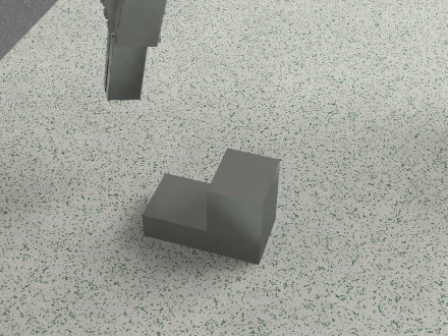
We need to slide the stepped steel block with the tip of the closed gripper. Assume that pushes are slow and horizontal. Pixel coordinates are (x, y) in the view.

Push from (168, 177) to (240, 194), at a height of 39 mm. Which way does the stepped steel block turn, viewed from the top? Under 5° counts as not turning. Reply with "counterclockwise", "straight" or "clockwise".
counterclockwise
